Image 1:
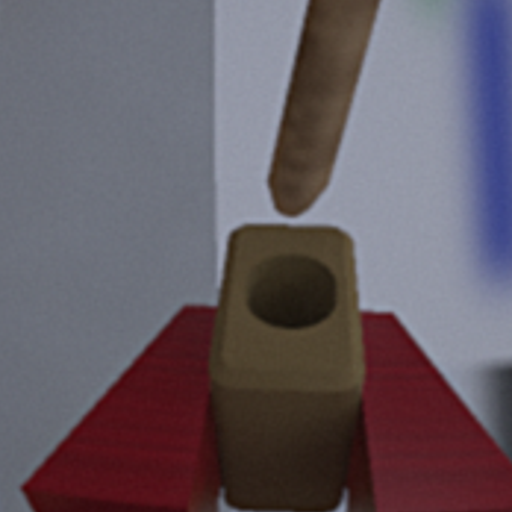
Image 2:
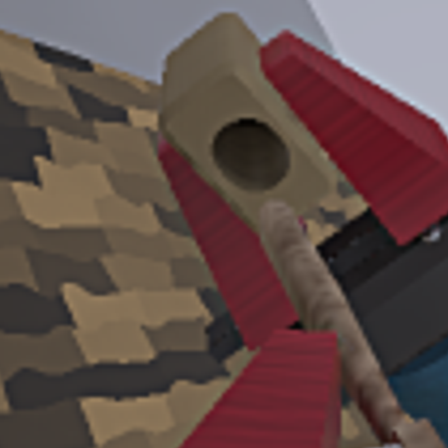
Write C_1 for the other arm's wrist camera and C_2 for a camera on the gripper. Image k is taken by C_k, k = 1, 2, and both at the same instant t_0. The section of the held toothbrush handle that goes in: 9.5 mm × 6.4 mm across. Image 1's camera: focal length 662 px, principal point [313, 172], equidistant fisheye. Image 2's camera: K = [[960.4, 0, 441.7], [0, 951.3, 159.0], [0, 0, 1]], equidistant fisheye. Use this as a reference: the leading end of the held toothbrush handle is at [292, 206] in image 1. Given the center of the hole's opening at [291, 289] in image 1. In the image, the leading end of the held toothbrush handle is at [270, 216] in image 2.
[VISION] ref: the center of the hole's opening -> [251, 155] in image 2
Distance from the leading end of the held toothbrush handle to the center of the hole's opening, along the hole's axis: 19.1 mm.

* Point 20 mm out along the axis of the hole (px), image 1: [295, 180]
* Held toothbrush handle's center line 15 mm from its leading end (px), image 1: [318, 105]
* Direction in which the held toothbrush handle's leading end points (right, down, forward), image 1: [-0.22, 0.83, 0.52]
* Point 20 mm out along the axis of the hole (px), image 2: [256, 200]
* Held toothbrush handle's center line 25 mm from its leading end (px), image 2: [301, 270]
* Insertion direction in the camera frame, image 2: [-0.22, -0.41, 0.88]
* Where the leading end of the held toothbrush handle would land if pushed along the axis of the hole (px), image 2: [264, 172]
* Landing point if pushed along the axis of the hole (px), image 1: [288, 310]

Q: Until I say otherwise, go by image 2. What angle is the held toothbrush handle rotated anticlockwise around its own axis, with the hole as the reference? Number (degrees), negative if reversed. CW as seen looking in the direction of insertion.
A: -35

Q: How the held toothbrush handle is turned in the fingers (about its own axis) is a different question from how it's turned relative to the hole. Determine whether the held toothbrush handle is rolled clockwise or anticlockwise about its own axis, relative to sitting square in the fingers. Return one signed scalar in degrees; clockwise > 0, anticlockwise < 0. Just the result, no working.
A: -3

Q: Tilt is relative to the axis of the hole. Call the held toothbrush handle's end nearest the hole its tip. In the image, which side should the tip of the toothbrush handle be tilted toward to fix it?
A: Right

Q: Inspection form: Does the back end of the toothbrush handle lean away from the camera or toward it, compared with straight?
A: The back end leans 6° toward the camera.

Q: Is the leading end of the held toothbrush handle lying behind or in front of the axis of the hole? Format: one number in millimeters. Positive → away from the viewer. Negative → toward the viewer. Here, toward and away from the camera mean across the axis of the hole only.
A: 4.1

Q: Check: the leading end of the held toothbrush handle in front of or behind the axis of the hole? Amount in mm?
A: 4.1 mm behind

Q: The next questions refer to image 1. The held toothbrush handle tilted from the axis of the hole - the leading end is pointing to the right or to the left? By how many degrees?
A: 10 deg left

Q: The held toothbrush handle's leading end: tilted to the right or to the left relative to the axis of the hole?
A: Left
